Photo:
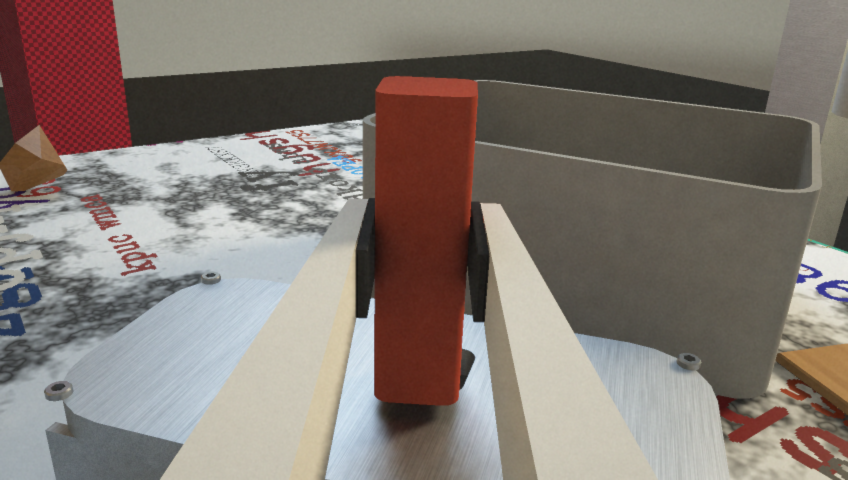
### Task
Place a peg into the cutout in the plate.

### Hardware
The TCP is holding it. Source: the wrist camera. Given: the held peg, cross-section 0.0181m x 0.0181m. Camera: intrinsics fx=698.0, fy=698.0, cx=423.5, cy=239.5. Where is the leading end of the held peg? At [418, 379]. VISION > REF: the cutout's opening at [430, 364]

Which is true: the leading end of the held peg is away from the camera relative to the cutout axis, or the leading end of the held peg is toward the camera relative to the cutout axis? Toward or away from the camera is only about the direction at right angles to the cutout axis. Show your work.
Bottom at [418, 379], cutout at [430, 364]
Gap along the axis ≈ 2.8 mm
Pushed straight in, it lands at [417, 389]
Its miss has a component of 25.6 px toward the camera
Scale that way ≈ 2.5 px/mm
Offset = 25.6 / 2.5 = 10.2 mm
So: Toward

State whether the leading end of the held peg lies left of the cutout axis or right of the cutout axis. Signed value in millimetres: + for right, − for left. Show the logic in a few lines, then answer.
Bottom at [418, 379], cutout at [430, 364]
Gap along the axis ≈ 2.8 mm
Pushed straight in, it lands at [417, 389]
Its miss has a component of 11.4 px left
Scale that way ≈ 4.39 px/mm
Offset = 11.4 / 4.39 = 2.6 mm
So: -2.6

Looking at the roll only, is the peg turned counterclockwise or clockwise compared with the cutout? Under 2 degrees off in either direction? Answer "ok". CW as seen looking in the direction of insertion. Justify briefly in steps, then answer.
Across its bottom, its midline runs from [377, 376] to [459, 381]
Matched to the cutout, that would run from [379, 371] to [457, 387]
So it's rolled about 13° counterclockwise
So: Counterclockwise
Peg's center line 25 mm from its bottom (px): [421, 276]
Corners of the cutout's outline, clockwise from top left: [404, 337], [478, 351], [459, 395], [377, 378]
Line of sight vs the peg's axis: 56 degrees
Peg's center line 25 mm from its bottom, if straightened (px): [421, 276]
